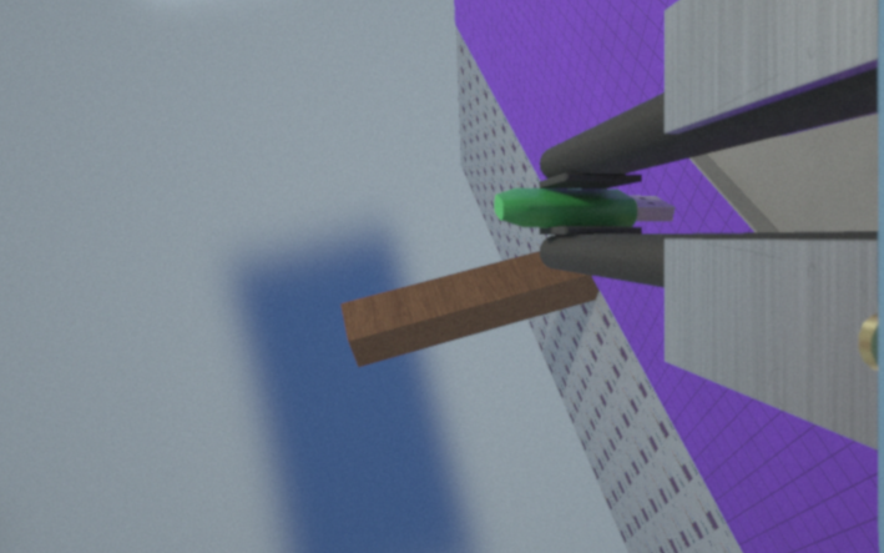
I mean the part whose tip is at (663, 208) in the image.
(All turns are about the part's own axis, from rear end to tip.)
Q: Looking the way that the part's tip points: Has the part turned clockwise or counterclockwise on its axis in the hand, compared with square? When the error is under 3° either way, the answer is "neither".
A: Clockwise

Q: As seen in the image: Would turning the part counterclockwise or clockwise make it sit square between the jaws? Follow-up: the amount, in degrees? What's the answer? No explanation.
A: Counterclockwise, 19.2°

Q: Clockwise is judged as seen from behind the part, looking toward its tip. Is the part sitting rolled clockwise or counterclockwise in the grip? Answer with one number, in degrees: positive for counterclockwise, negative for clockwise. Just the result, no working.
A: -19.2

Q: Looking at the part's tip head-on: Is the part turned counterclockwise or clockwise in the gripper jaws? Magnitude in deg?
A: Counterclockwise, 19.2°

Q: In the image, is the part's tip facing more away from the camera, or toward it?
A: Away
